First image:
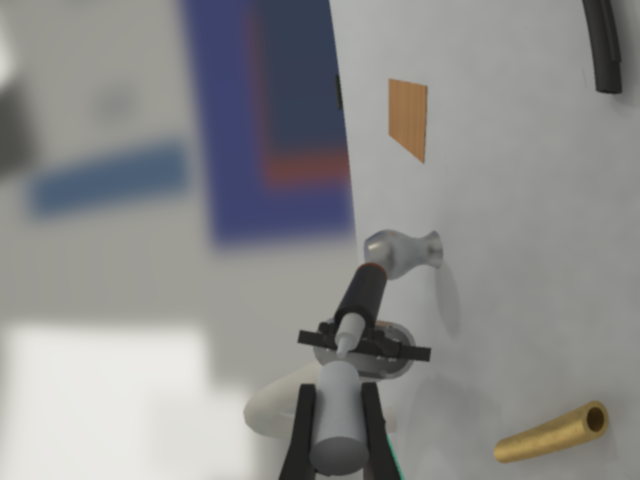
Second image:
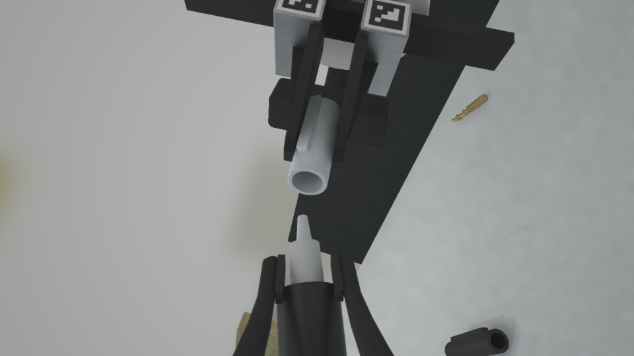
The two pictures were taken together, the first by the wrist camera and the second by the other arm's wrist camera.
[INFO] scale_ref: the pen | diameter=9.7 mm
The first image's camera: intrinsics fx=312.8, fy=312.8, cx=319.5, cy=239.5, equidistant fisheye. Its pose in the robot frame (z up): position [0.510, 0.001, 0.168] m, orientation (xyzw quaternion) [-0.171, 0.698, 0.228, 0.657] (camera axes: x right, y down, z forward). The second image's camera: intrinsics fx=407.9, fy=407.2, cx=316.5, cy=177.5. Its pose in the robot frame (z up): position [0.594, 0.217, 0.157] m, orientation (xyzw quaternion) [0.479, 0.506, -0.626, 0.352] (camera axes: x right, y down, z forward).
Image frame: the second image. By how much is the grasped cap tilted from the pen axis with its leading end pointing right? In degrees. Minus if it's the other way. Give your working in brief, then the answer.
Leading end at (307, 182)
30 mm back along its center line: (321, 123)
If it were straight, that would be at (301, 109)
The difference has a component of 19.3 px right
At about 2.74 px/mm, that's 19.3 / 2.74 = 7.0 mm
Its back end leans asin(7.0 / 30) = 13° that way, so its leading end points left
Answer: -13

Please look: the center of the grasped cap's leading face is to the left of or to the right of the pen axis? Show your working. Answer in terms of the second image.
Leading end at (307, 182), pen at (302, 216)
Gap along the axis ≈ 12.1 mm
Pushed straight on, it lands at (310, 216)
Its miss has a component of 7.6 px right
Scale that way ≈ 3.26 px/mm
Offset = 7.6 / 3.26 = 2.3 mm
Answer: right

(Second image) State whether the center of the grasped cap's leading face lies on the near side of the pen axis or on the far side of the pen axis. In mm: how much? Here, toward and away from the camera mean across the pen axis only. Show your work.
The second image: leading end at (307, 182), pen at (302, 216)
The first image: leading end at (338, 377), pen at (340, 355)
Let g be the gap along the axis, d the offset away from the second image's camera, and s the offset to the right in the second image
s ≈ 2.3 mm
In the second image it looks 10.8 mm out along the axis: 0.92 g - 0.4 d = 10.8
In the first image it looks 7.1 mm out along the axis: 0.65 g - 0.74 d - 0.16 s = 7.1
Solving: g = 11.9 mm, d = 0.4 mm
Answer: far side, 0.4 mm

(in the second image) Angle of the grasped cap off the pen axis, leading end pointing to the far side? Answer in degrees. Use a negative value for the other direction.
-14

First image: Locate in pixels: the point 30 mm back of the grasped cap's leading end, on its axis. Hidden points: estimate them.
(339, 437)

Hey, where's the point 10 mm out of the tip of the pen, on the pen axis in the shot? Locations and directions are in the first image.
(332, 373)

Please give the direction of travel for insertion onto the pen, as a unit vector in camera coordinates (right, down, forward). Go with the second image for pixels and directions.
[0.08, 0.87, -0.48]

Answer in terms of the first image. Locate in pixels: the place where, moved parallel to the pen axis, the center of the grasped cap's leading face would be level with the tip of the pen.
(346, 355)

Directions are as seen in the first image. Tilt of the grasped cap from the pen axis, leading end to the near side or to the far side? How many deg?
far side, 17°

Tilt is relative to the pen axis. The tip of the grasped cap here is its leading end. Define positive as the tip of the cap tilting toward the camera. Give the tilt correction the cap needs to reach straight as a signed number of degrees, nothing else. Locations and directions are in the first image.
17
